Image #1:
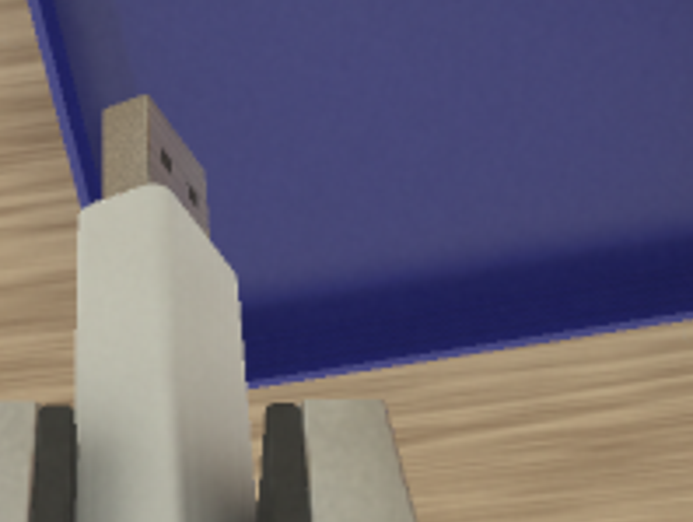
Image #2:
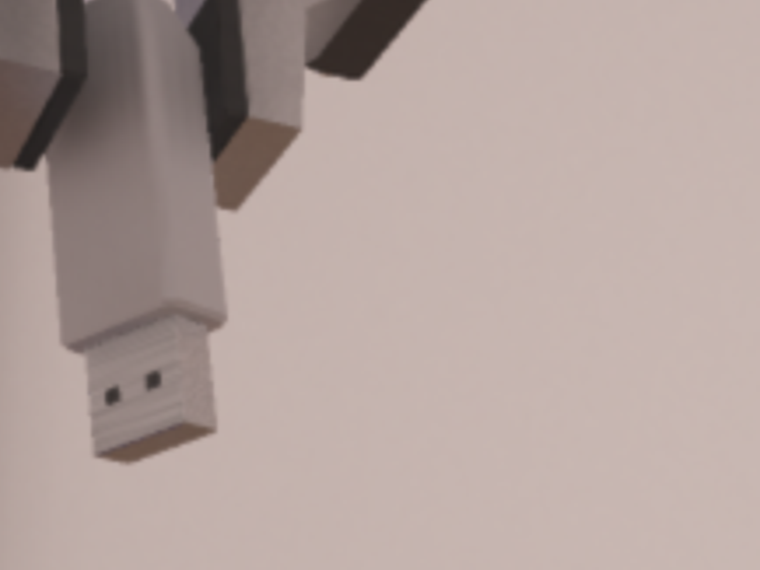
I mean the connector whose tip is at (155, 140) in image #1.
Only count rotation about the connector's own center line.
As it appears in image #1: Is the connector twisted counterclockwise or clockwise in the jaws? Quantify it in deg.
counterclockwise, 26.5°
